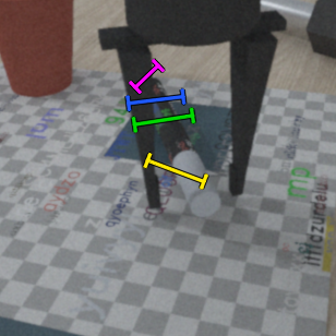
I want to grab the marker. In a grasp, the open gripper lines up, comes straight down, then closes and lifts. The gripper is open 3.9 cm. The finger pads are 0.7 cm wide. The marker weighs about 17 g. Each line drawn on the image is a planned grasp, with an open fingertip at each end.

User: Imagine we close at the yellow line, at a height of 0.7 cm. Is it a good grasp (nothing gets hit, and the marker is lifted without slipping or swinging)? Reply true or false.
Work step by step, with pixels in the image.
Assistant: Open fingertips: [147, 160] and [203, 181]
Way in: a finger hits the marker at [201, 171].
Answer: false
